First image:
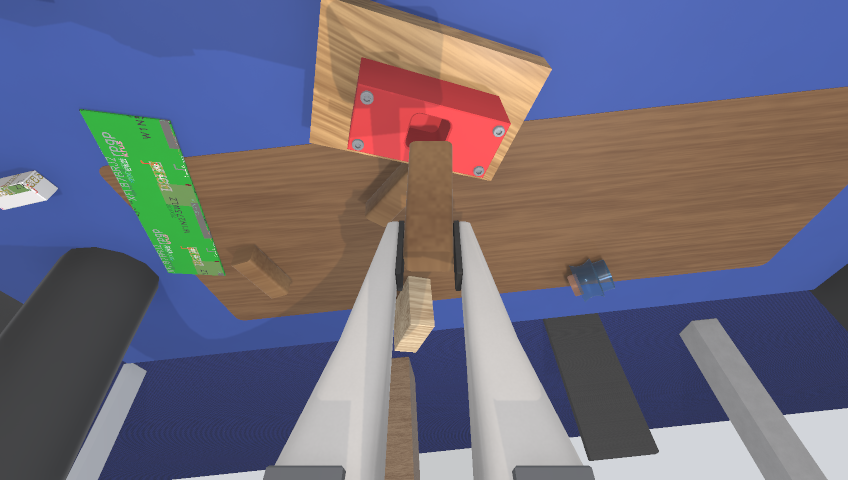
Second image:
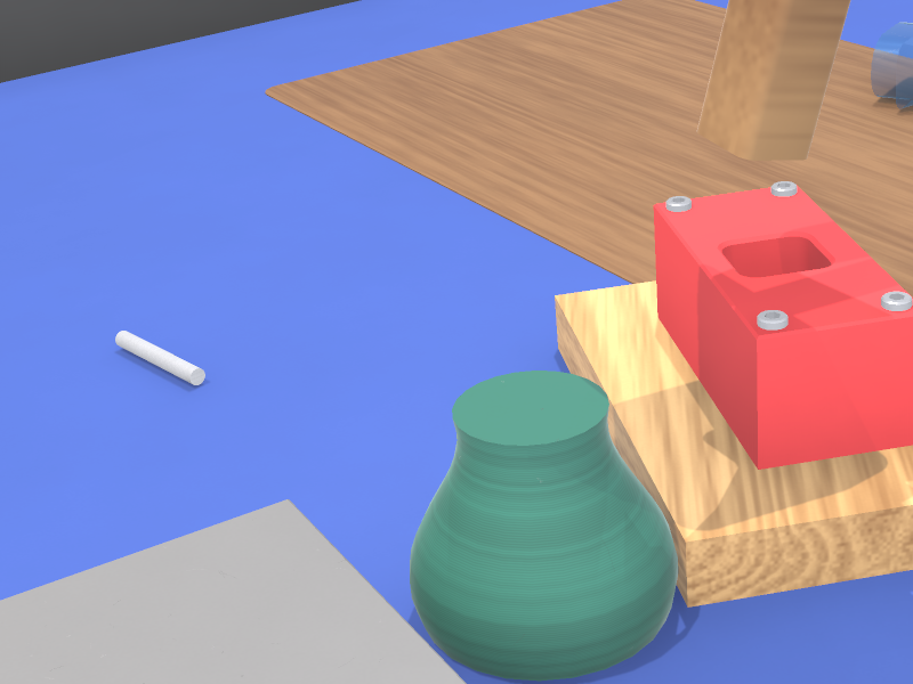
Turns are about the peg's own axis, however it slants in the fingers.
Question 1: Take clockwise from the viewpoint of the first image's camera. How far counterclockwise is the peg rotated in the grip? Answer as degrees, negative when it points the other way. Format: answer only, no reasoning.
2
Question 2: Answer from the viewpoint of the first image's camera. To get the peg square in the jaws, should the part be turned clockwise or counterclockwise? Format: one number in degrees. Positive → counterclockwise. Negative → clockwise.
-2
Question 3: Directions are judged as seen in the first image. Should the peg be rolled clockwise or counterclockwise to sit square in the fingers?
clockwise
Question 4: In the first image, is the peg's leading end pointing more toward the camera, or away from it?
away
